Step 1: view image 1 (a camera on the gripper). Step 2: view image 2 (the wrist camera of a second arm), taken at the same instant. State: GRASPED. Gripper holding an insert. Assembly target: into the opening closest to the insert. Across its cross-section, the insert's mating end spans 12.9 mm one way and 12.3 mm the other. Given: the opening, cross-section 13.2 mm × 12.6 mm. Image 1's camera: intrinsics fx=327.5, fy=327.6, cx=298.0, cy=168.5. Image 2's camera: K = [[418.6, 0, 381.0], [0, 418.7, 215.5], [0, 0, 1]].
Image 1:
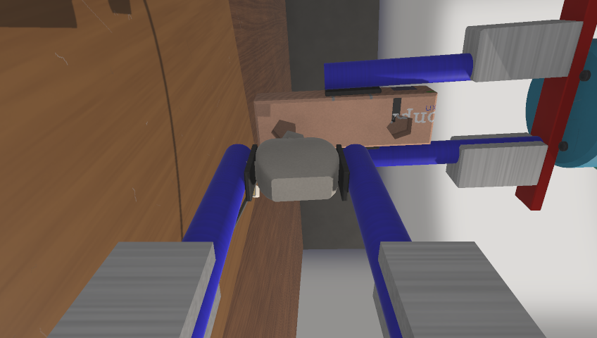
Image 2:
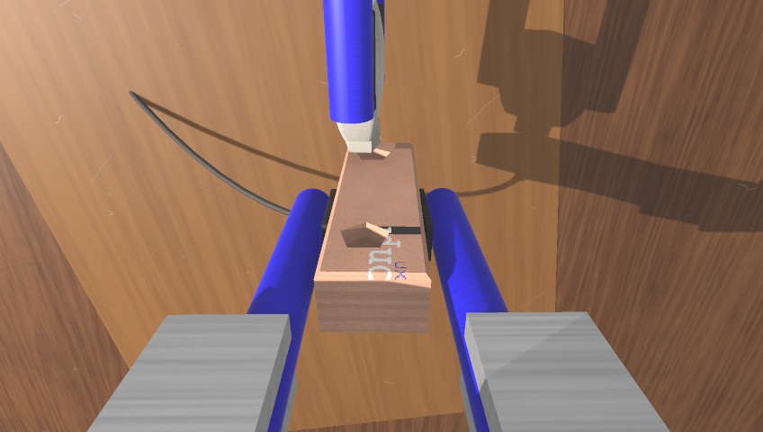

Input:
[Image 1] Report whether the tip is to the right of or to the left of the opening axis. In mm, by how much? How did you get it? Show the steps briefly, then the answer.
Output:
Tip at [291, 142], opening at [284, 132]
Gap along the axis ≈ 4.4 mm
Pushed straight in, it lands at [291, 138]
Its miss has a component of 7.8 px to the right
Scale that way ≈ 1.98 px/mm
Offset = 7.8 / 1.98 = 3.9 mm
Answer: Right, 3.9 mm

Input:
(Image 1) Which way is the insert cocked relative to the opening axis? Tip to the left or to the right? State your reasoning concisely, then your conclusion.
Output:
Tip at [291, 142]
30 mm back along its center line: [297, 168]
If it were straight, that would be at [290, 169]
The difference has a component of 6.6 px to the right
At about 2.42 px/mm, that's 6.6 / 2.42 = 2.7 mm
Its rear end leans asin(2.7 / 30) = 5° that way, so its tip points to the left
Answer: Left

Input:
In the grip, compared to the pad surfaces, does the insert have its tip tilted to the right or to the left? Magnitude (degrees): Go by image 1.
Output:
Left, 5°

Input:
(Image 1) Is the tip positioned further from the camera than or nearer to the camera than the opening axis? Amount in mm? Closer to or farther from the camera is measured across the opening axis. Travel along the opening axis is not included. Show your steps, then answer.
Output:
Image 1: tip at [291, 142], opening at [284, 132]
Image 2: tip at [362, 146], opening at [373, 154]
Let g be the gap along the axis, d the offset away from image 1's camera, and s the offset to the right in image 1
s ≈ 3.9 mm
In image 1 it looks 4.6 mm out along the axis: 0.35 g + 0.94 d - 0.03 s = 4.6
In image 2 it looks 2.9 mm out along the axis: 0.93 g + 0.06 d - 0.36 s = 2.9
Solving: g = 4.4 mm, d = 3.4 mm
Answer: Further, 3.4 mm
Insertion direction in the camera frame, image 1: [0.00, -0.45, 0.89]
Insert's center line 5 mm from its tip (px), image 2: [361, 133]
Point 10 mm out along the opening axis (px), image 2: [372, 128]
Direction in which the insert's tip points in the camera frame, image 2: [0.00, 0.82, 0.57]
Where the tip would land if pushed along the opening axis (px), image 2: [362, 157]

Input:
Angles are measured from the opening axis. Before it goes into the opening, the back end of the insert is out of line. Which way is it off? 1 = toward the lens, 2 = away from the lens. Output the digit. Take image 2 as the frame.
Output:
1

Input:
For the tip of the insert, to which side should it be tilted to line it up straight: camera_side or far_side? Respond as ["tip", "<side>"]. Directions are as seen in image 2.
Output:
["tip", "camera_side"]

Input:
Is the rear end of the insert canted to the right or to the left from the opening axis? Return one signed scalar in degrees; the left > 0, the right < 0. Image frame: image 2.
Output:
0
